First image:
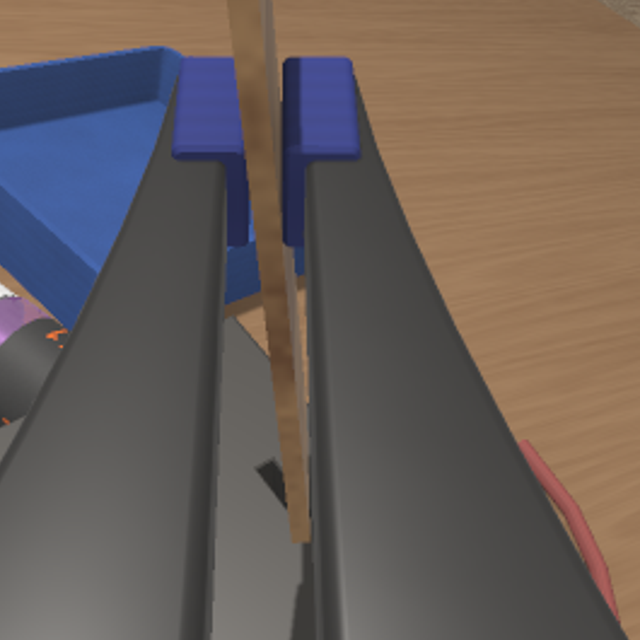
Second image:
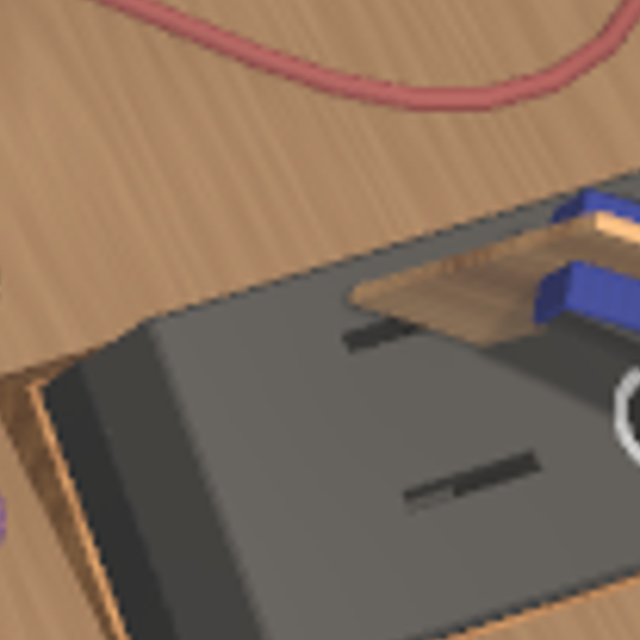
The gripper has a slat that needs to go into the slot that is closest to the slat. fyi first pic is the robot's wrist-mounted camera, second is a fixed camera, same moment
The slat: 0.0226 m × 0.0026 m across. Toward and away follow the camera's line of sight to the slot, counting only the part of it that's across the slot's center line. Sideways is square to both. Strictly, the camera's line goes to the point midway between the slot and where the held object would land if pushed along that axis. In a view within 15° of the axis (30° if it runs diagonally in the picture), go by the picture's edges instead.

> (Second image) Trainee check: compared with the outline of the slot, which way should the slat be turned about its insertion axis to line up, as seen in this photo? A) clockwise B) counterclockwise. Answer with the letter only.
B
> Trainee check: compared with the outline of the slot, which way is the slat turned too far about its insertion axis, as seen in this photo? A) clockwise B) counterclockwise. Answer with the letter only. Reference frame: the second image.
A
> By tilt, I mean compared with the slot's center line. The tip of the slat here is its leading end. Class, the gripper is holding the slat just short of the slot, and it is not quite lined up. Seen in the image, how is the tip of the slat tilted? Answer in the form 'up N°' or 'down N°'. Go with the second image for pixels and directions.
up 5°
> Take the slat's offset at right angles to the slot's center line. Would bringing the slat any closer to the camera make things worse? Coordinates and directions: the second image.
Yes
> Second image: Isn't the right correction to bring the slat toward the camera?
No
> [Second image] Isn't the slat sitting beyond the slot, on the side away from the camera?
No
